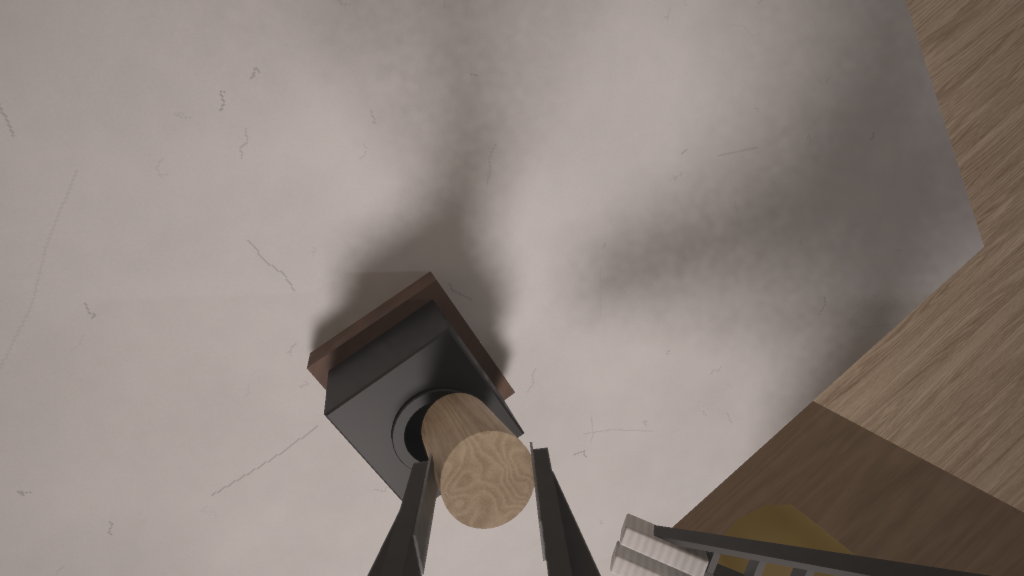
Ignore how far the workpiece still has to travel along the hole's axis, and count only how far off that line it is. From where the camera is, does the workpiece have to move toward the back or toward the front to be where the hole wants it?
back
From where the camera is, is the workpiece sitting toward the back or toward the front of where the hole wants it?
front
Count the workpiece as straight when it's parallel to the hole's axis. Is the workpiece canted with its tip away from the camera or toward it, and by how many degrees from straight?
Tip away from the camera, 13.8°
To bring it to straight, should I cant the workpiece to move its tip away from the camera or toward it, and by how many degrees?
Tip toward the camera, 13.8°
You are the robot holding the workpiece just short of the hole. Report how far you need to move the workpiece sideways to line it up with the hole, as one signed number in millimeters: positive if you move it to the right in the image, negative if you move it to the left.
-5.9 mm
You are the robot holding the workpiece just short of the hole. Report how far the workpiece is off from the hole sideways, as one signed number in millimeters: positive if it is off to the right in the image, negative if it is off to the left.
+5.9 mm
